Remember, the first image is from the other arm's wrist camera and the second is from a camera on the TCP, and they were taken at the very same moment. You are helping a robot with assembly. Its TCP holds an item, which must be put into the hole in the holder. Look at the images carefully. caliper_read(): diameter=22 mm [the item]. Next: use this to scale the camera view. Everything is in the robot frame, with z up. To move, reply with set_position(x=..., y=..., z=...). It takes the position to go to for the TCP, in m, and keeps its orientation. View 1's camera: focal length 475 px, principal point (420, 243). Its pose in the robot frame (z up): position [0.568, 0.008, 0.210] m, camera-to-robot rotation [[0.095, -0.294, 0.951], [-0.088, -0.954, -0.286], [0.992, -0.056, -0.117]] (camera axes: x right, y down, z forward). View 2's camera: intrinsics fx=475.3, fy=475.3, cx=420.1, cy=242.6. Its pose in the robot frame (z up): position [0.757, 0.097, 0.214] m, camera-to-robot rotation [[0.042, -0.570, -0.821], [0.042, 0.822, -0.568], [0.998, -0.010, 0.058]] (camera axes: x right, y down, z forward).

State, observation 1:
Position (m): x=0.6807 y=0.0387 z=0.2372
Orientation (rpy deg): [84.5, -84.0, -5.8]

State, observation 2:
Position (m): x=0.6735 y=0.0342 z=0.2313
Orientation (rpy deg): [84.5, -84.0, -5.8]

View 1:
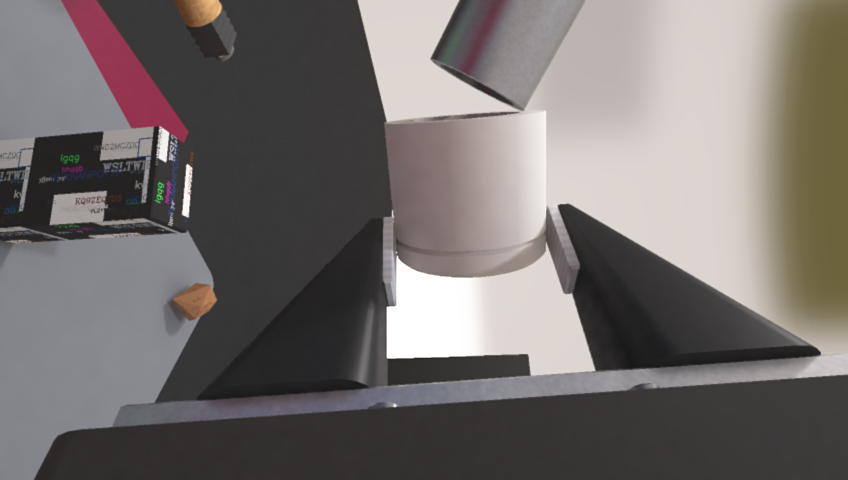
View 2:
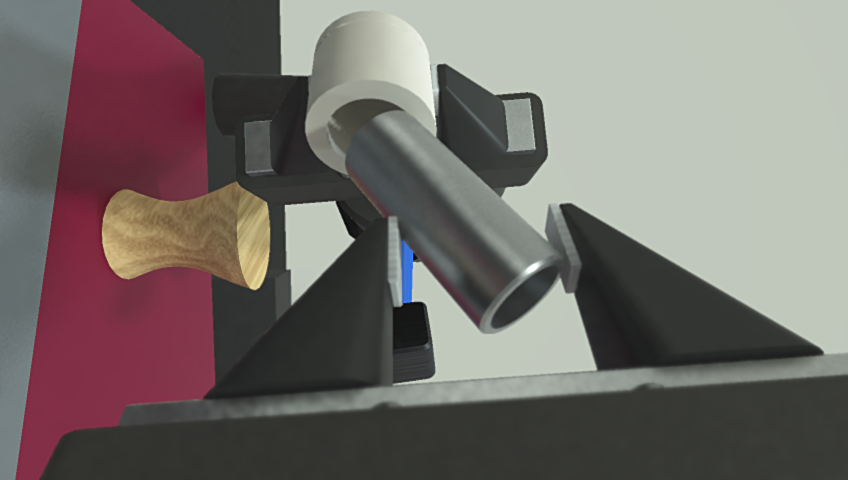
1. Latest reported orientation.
[84.5, -84.0, -5.8]
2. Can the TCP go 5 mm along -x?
set_position(x=0.6685, y=0.0342, z=0.2313)
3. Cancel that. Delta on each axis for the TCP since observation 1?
x=-0.0072 y=-0.0045 z=-0.0059
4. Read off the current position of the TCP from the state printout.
x=0.6735 y=0.0342 z=0.2313
